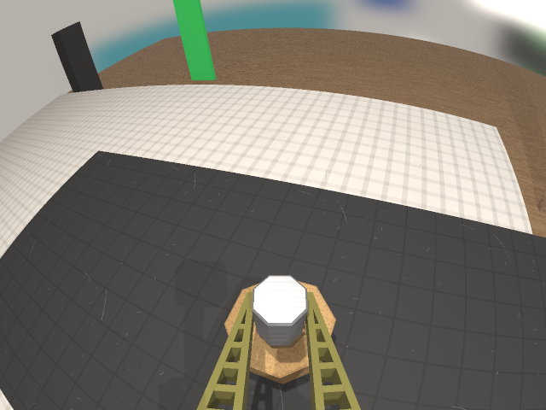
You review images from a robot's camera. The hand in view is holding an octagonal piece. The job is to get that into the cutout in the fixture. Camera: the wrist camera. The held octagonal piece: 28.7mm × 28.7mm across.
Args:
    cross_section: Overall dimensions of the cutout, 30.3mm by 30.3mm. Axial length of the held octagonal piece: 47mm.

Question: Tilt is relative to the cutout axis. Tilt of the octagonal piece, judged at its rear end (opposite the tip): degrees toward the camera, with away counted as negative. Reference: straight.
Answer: 3°
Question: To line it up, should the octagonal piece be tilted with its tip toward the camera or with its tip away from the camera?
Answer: Tilt it 3° with its tip toward the camera.
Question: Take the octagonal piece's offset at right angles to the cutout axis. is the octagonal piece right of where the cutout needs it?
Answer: no
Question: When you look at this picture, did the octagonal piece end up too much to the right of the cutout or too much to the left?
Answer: left
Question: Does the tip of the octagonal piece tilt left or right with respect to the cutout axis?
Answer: left
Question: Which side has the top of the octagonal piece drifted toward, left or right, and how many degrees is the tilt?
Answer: Right, 4°
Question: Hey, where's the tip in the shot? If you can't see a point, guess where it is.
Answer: [279, 325]
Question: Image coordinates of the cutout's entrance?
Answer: [282, 326]
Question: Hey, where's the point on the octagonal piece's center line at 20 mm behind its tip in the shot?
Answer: [279, 315]
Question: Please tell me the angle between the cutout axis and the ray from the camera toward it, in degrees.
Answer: 20°
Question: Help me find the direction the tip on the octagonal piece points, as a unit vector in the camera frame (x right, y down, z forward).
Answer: [0.03, 0.67, 0.74]
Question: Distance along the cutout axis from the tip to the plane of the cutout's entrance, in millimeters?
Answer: 3.5 mm
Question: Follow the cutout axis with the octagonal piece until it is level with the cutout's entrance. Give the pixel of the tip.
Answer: [280, 326]
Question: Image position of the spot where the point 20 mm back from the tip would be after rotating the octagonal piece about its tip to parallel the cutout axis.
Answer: [277, 314]
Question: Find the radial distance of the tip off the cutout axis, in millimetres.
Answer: 1.2 mm
